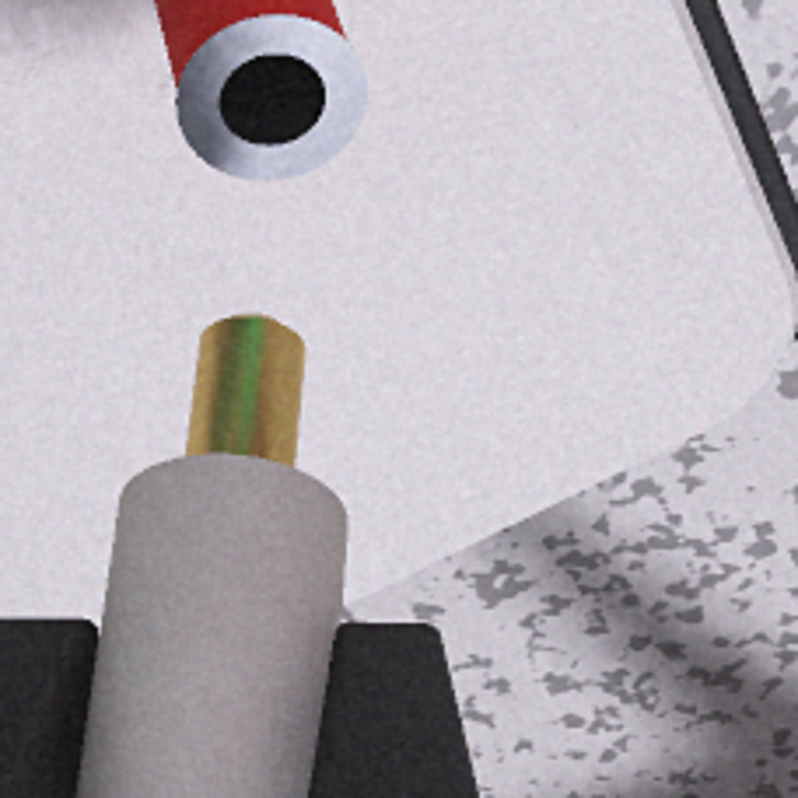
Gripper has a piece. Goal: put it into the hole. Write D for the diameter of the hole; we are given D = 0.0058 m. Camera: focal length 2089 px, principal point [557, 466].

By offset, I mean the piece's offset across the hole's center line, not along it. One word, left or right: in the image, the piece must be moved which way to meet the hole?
right

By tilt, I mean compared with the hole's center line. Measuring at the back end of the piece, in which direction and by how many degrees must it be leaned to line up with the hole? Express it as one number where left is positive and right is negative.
-17°

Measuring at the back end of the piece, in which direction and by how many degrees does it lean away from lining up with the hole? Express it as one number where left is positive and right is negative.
+17°

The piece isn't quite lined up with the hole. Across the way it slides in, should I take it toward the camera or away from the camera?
toward

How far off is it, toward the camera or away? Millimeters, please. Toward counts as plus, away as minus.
-6 mm

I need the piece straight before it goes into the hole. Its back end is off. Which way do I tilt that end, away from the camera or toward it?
Toward the camera.
